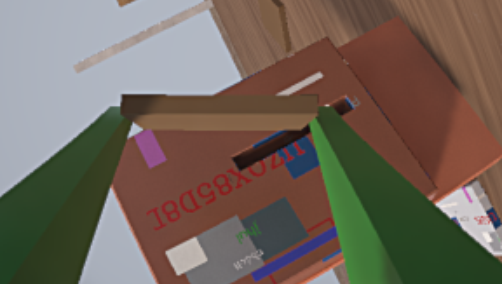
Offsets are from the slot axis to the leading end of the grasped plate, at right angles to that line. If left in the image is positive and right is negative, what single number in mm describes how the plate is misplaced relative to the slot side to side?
+24.2 mm
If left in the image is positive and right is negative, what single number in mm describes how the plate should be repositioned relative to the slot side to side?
-24.2 mm
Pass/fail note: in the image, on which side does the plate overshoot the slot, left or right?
Left
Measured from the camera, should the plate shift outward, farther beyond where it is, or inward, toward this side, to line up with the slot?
Outward
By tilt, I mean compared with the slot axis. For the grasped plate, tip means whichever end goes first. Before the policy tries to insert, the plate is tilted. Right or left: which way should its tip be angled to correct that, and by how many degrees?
Right, 3 degrees
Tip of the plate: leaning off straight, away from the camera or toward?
Away
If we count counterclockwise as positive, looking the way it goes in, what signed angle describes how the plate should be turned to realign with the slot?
29°
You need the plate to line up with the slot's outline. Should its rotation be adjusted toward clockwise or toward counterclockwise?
It should be adjusted toward counterclockwise.
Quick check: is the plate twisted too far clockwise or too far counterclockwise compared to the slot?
clockwise
